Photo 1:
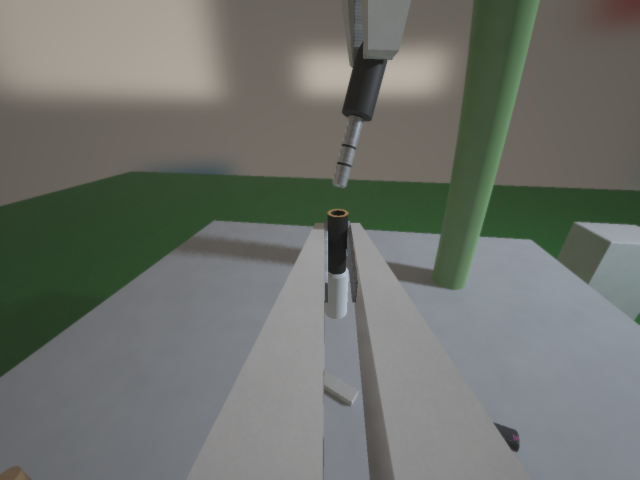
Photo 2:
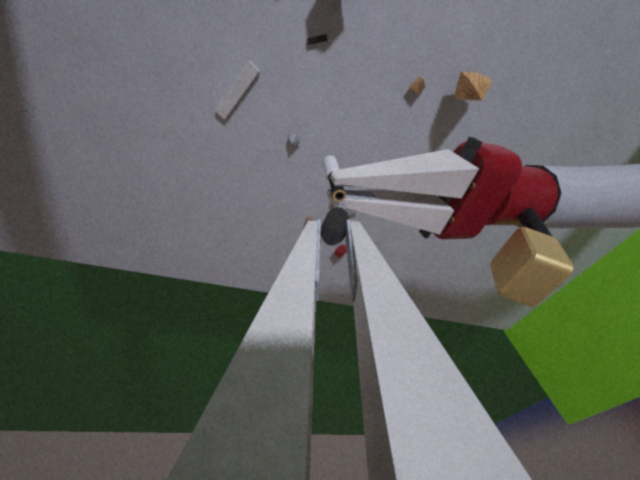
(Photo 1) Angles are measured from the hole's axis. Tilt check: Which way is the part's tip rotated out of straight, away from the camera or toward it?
The tip is rotated 18° toward the camera.
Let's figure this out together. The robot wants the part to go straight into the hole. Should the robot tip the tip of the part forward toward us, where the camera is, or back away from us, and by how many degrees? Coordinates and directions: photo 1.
Back away from us, 18 degrees.
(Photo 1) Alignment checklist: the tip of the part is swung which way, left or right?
left
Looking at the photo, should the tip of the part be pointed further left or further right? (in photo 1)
It should be pointed further right.
